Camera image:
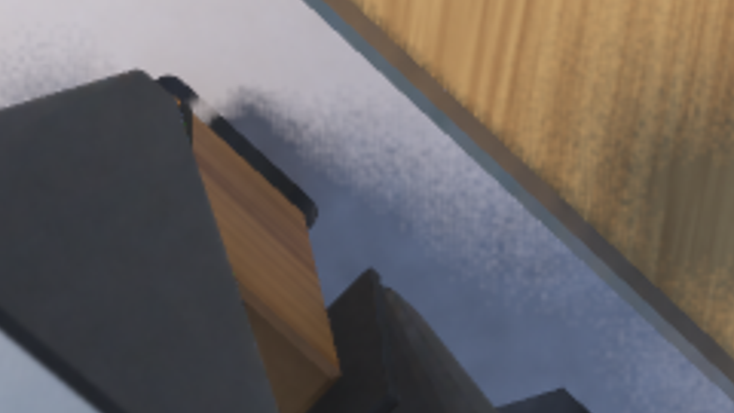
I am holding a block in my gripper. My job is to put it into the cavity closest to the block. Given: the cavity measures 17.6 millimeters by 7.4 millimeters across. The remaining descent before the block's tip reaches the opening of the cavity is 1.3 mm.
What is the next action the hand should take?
It's lined up and straight, so guide it straight in.
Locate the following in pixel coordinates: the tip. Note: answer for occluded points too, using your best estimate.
(218, 174)
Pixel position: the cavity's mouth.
(216, 172)
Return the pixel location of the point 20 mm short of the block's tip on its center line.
(222, 226)
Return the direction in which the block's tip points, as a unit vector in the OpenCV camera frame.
[-0.01, -0.20, 0.98]
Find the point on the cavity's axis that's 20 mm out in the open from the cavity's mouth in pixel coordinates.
(220, 224)
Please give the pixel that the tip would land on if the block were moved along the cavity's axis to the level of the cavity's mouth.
(218, 171)
